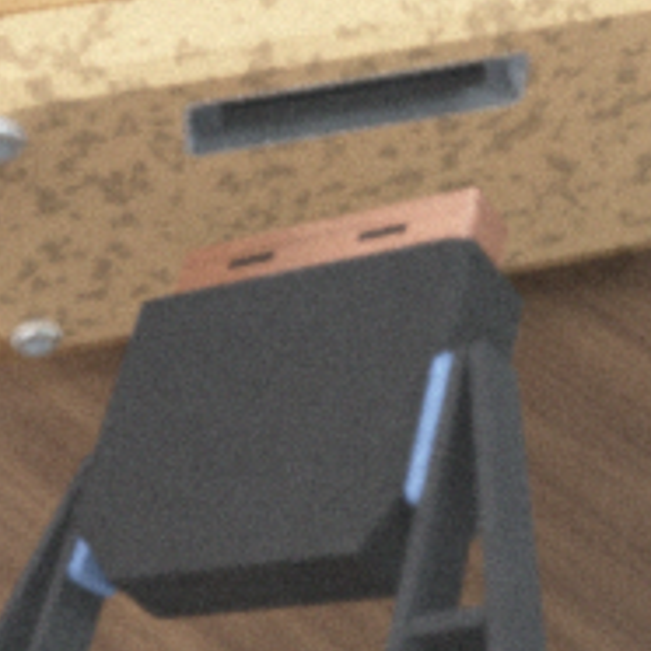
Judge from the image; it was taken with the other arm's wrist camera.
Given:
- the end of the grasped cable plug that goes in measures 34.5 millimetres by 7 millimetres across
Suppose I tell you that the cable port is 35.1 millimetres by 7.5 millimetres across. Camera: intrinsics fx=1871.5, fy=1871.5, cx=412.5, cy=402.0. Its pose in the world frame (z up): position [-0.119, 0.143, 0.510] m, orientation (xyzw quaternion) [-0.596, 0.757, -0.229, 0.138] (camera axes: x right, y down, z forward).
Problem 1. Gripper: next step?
Tilt the grasped cable plug's tail end 25° right and 7° farther from the camera, pivoting on its leading end. Turn it 34° clockwise, as seen from its tail end. Shift the grasped cable plug 5.5 mm right. Then push it straight in.
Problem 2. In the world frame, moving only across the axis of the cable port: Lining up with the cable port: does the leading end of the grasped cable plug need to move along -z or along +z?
+z
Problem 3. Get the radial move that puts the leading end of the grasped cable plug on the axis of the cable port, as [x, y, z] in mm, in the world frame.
[0.0, -5.4, 1.0]
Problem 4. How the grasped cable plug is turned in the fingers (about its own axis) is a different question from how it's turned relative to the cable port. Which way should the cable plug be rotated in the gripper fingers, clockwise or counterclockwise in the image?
Counterclockwise
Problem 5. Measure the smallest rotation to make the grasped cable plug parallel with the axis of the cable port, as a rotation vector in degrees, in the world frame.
[0, -1, 25]
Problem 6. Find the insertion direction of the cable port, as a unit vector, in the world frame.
[1.00, 0.00, 0.00]
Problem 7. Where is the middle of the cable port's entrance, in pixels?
[358, 104]
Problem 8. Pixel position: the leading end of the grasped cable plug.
[342, 240]
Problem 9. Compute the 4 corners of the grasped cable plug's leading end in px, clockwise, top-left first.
[183, 249], [478, 184], [512, 229], [221, 289]
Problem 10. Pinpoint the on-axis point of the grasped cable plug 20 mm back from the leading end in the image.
[297, 410]
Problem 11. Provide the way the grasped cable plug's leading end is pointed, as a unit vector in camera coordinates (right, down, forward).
[0.19, -0.83, 0.52]
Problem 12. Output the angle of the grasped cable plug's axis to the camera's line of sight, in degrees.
54
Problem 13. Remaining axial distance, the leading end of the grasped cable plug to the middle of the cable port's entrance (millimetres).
15.5 mm
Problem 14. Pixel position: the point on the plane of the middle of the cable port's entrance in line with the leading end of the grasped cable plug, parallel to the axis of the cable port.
[306, 118]
